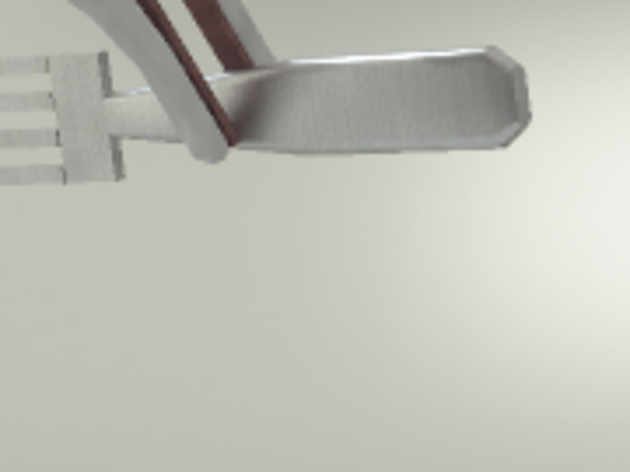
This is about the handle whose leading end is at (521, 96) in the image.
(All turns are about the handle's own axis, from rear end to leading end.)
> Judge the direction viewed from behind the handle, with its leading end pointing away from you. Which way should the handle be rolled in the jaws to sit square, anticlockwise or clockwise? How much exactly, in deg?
clockwise, 31.0°
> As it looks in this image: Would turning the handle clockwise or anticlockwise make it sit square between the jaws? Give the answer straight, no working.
anticlockwise
